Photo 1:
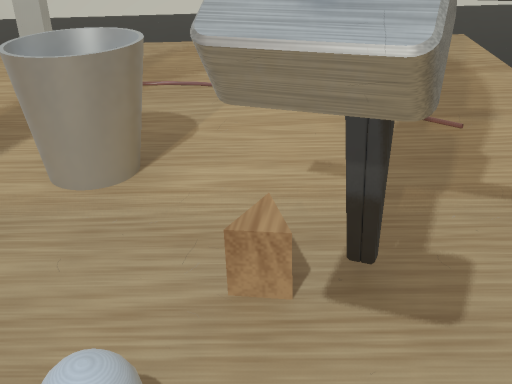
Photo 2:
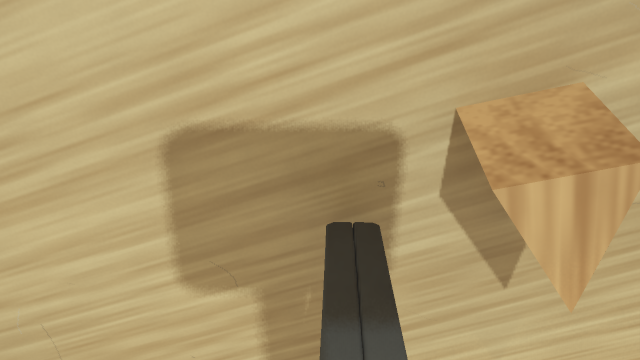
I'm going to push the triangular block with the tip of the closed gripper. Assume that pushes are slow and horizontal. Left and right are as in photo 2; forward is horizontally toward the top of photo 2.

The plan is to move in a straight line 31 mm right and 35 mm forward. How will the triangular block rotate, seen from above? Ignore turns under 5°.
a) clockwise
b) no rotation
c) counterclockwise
a

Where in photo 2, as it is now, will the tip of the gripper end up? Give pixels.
(490, 114)

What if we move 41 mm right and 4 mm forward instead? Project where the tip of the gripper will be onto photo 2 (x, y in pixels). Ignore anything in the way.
(508, 220)

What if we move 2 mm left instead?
(345, 231)
